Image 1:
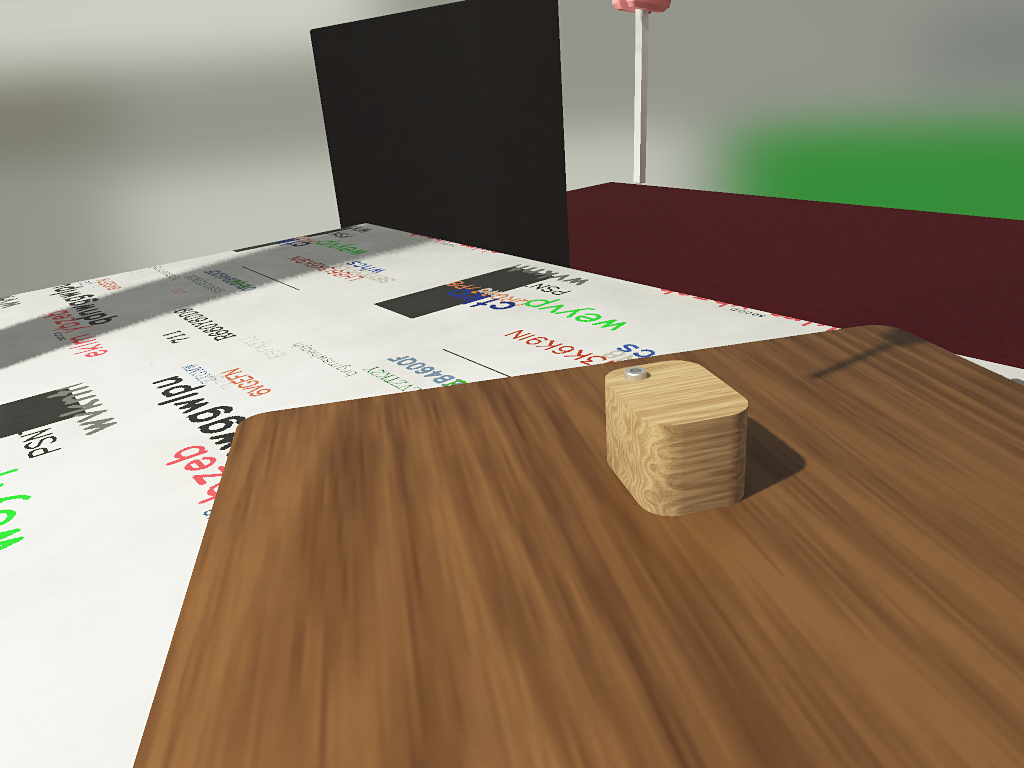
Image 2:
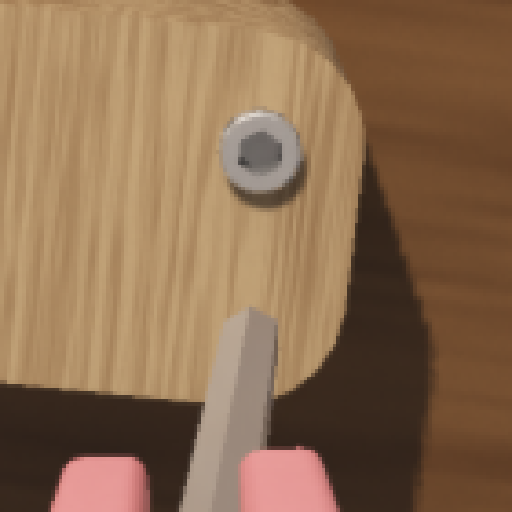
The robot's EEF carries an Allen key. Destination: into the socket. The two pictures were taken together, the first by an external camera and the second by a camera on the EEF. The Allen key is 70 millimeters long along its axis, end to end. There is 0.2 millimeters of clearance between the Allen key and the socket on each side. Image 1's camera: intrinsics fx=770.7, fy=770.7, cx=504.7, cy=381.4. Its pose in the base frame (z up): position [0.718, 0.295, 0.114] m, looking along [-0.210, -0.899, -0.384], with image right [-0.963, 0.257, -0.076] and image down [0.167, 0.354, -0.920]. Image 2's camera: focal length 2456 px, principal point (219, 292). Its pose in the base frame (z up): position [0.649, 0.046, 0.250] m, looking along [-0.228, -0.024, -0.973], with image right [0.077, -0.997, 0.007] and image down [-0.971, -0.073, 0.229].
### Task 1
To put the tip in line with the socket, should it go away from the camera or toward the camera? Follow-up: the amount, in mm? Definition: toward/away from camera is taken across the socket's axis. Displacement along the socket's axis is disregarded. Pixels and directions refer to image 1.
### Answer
1.5 mm away
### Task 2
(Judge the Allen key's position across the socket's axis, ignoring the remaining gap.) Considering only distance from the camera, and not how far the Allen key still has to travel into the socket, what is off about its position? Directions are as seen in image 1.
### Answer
It is too close to the camera
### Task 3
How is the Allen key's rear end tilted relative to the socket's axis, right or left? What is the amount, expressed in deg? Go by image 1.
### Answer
1° right
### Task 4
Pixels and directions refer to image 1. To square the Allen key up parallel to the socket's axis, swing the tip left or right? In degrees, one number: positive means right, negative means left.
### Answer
1
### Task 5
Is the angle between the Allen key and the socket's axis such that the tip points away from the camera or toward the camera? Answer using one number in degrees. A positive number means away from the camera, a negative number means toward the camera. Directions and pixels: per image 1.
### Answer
3
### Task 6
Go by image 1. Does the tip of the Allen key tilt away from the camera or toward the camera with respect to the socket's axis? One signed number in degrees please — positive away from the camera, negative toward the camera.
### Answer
3
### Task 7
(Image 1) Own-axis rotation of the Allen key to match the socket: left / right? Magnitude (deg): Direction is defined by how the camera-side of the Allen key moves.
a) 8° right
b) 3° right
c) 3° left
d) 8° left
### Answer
d
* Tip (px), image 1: (639, 182)
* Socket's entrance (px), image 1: (635, 370)
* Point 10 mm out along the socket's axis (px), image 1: (635, 346)
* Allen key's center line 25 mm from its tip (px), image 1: (640, 107)
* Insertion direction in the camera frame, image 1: [0.08, 0.92, 0.38]
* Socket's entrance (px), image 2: (260, 153)
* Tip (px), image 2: (251, 335)
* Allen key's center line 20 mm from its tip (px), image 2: (238, 406)
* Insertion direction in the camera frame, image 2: [-0.01, -0.23, 0.97]
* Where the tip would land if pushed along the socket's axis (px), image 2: (237, 164)
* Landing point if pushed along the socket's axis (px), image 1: (641, 371)
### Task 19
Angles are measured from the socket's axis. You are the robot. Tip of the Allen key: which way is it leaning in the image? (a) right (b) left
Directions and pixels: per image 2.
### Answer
a
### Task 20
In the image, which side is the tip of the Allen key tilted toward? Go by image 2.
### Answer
Right
